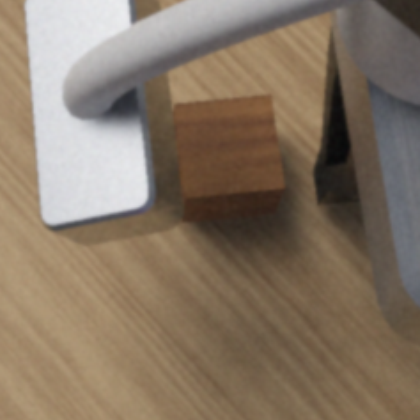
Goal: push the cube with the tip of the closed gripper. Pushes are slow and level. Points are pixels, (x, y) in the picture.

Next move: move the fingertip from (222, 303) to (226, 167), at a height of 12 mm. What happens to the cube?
It slides along with almost no turn.
